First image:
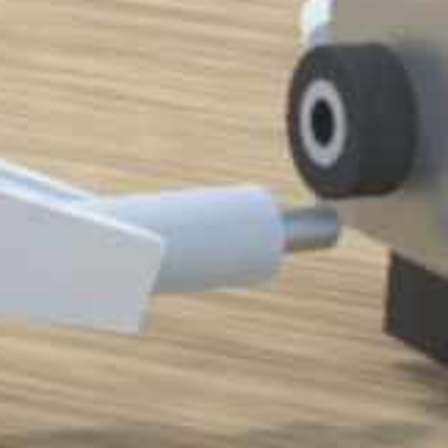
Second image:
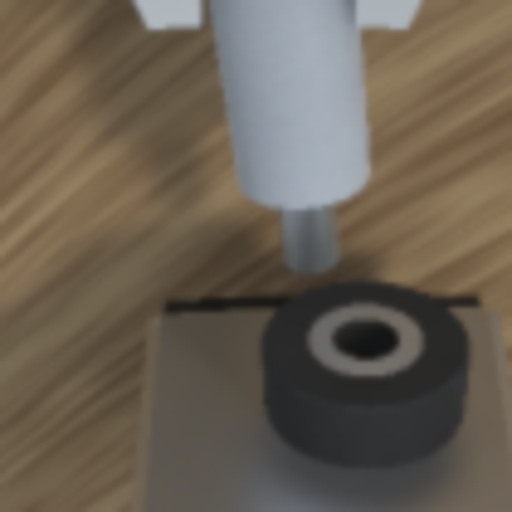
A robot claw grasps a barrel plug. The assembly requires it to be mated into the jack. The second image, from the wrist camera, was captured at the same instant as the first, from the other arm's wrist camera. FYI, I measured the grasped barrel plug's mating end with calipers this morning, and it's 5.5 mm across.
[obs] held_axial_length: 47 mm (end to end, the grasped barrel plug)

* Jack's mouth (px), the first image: [322, 122]
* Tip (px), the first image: [332, 226]
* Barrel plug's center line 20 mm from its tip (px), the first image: [193, 241]
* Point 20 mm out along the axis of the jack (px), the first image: [178, 132]
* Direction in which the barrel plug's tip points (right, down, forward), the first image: [0.81, -0.07, 0.58]
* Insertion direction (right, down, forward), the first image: [0.84, -0.06, 0.54]
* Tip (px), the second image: [312, 262]
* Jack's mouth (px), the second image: [365, 339]
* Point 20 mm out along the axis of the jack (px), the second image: [367, 162]
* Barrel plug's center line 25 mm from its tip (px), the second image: [289, 46]
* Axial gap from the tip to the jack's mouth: 0.3 mm
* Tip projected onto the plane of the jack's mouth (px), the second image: [313, 264]
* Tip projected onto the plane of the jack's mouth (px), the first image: [334, 226]
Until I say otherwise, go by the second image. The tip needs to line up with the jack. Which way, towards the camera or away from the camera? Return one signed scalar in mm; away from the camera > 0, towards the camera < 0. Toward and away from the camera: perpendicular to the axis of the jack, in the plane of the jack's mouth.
-11.8
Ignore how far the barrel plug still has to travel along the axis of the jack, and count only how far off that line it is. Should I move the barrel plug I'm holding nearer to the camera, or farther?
I should move it nearer.
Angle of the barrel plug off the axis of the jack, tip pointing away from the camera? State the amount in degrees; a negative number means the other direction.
0
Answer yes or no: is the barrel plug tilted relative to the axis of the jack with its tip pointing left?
No
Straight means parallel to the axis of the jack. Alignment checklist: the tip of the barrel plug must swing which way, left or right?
left
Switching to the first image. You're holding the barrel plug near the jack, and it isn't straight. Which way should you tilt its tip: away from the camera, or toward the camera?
toward
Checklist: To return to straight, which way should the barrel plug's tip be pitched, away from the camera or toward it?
The tip should be pitched 3° toward the camera.
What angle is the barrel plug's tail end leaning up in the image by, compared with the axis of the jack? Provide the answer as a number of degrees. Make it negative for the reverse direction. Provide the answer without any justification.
-1
